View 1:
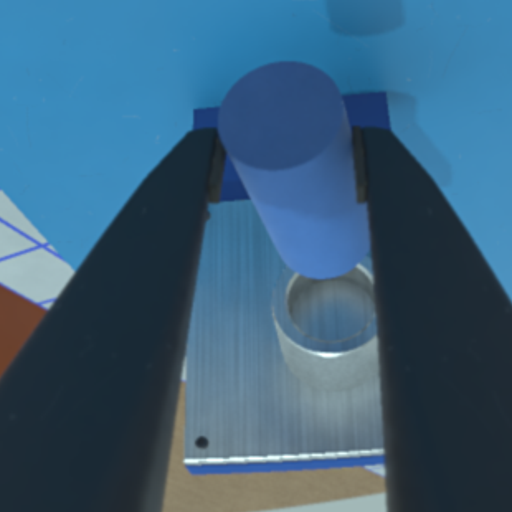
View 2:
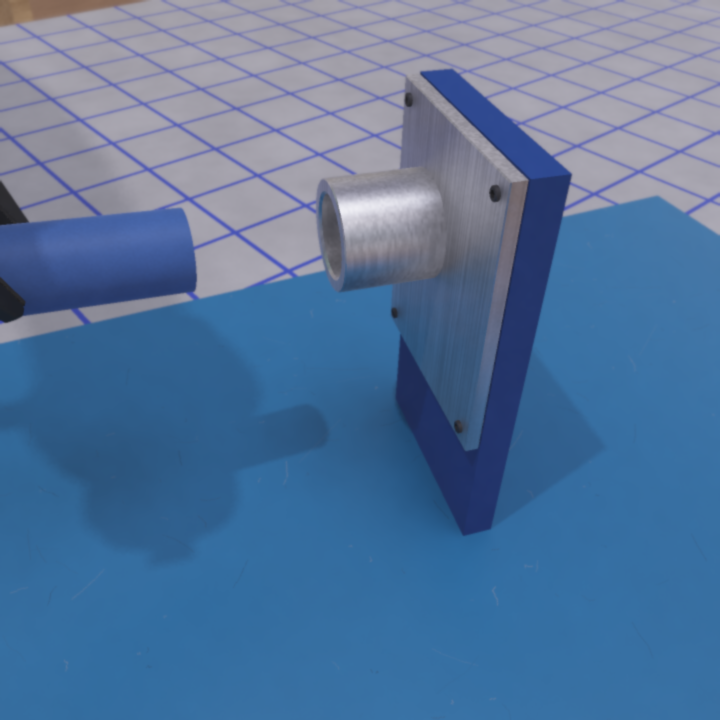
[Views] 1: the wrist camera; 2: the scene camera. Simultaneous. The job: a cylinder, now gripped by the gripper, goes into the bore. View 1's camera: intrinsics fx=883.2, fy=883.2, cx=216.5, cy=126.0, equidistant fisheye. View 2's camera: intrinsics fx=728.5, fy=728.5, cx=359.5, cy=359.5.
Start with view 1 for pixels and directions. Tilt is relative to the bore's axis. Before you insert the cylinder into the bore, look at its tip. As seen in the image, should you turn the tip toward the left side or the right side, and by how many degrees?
The left side, 6 degrees
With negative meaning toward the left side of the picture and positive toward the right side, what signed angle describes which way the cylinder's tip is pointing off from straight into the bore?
+6°
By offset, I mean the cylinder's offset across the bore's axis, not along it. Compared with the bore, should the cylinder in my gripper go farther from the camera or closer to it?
It should go farther from the camera.
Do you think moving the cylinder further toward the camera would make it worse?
Yes
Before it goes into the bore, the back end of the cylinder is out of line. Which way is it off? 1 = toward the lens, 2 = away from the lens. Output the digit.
1
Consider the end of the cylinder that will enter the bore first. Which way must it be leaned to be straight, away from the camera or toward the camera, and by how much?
Toward the camera, 4°
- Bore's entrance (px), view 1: (331, 298)
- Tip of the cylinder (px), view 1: (324, 232)
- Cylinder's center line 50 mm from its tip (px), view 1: (283, 123)
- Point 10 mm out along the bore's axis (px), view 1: (330, 283)
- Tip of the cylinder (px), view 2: (186, 250)
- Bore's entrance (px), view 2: (329, 236)
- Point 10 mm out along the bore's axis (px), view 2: (296, 240)
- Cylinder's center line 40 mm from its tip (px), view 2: (33, 268)
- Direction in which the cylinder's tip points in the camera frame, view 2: [0.92, -0.18, 0.36]
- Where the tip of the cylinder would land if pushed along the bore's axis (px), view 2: (329, 230)
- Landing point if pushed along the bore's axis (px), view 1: (331, 305)
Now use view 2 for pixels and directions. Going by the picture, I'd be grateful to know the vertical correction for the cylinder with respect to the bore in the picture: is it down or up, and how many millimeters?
Down, 2 mm
